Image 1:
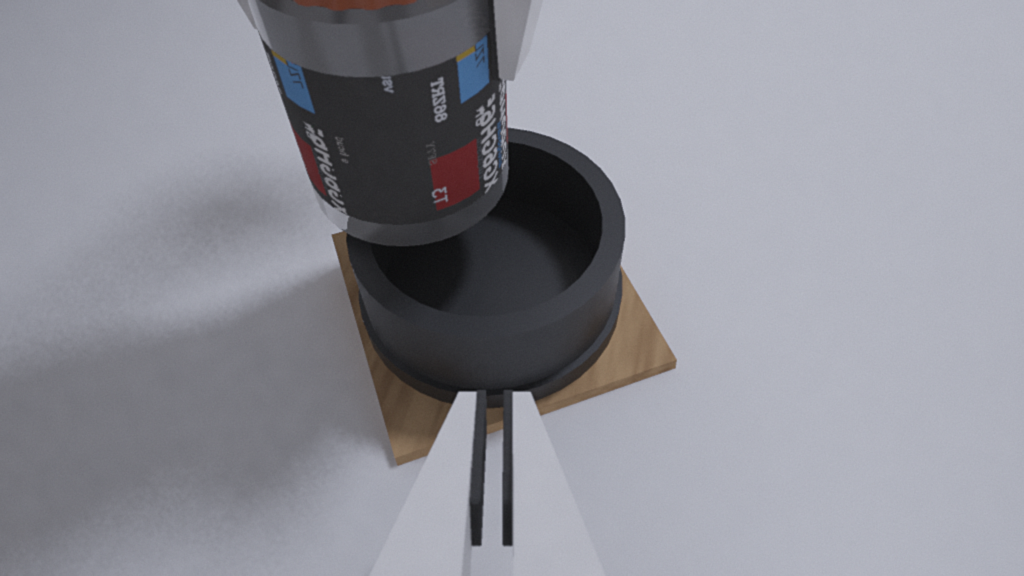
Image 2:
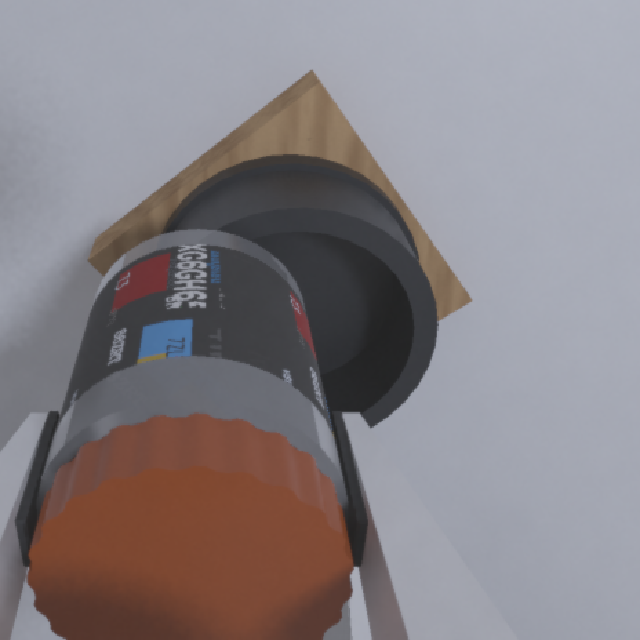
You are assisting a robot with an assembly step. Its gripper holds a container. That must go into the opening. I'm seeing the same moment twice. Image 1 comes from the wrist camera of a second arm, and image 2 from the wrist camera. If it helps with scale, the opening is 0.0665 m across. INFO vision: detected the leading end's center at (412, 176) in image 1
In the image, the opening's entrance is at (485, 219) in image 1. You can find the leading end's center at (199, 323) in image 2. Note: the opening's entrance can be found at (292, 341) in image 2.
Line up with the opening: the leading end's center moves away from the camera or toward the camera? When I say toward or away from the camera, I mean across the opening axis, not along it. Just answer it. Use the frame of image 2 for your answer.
away

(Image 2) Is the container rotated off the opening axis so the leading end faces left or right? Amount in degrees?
1° left

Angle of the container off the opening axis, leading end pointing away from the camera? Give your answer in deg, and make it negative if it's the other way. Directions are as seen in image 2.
0
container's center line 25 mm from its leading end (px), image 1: (400, 108)
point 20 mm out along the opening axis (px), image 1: (481, 168)
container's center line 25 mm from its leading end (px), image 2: (197, 379)
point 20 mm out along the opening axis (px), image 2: (299, 385)
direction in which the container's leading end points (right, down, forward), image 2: [0.00, -0.51, 0.86]
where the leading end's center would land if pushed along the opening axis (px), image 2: (199, 318)
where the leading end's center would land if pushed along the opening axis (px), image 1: (413, 182)
